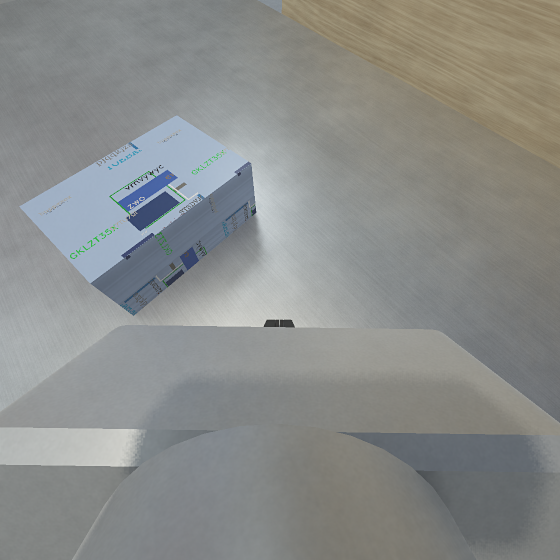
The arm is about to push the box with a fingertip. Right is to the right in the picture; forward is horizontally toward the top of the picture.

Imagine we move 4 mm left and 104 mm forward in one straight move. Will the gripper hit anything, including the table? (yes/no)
yes
